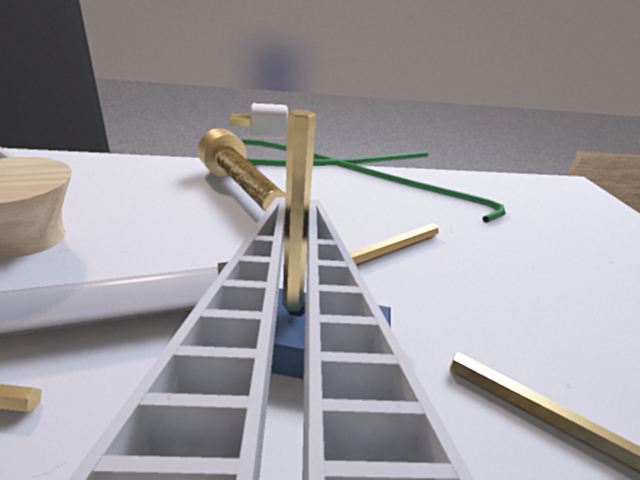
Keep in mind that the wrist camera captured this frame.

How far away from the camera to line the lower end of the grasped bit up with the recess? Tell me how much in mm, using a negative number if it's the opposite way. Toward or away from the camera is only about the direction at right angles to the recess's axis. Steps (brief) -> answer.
Leading end at [292, 305], recess at [296, 308]
Gap along the axis ≈ 3.8 mm
Pushed straight in, it lands at [292, 313]
Its miss has a component of 4.9 px closer to the camera
Scale that way ≈ 1.78 px/mm
Offset = 4.9 / 1.78 = 2.8 mm
Answer: 2.8
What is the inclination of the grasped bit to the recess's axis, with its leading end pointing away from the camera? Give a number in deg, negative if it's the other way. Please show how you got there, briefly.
If it were straight, the grasped bit would be seen about 48° from end-on
It's seen about 49° from end-on
Its upper end leans 49 - 48 = 1° farther from the camera, so its leading end points closer to the camera
Answer: -1
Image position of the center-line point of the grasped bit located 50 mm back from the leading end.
[298, 183]
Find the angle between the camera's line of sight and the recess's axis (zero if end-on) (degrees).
48°
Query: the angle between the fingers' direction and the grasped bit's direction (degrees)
91°
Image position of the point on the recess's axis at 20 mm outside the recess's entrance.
[299, 267]
